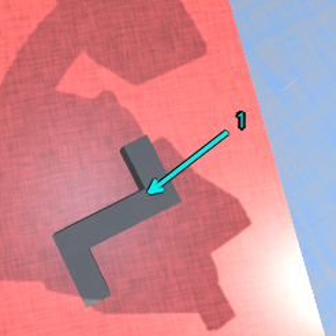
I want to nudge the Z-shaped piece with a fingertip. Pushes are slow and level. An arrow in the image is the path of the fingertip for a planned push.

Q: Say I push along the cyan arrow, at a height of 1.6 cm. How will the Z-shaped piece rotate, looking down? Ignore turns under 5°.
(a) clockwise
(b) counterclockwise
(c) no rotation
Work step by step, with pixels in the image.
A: The push goes from (226, 132) to (150, 191).
In the image, it goes mostly left.
The center of mass is at (115, 217).
The push's line passes through the center of mass.
Pushing left, through the center of mass, slides it with almost no turn.
Answer: c
